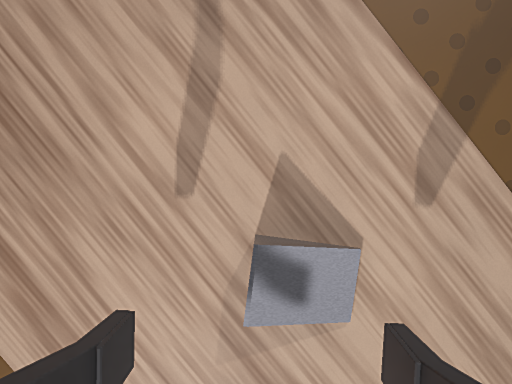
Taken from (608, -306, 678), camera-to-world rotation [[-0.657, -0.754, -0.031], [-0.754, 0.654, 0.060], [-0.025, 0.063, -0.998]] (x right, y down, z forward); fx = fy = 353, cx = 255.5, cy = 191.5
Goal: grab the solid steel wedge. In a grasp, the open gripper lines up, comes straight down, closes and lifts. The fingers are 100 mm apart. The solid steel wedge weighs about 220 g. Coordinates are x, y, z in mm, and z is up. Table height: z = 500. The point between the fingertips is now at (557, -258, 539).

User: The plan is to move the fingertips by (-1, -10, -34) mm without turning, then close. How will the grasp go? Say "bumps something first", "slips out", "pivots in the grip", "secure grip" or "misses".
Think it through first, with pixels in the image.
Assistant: Open fingertips: (176, 293) and (376, 303)
Their height above the table: 5 mm
Way in: clear.
The fingers overlap it by 19 mm from their tips.
They meet a corner or a slope.
That's too steep for friction to hold.
Answer: slips out
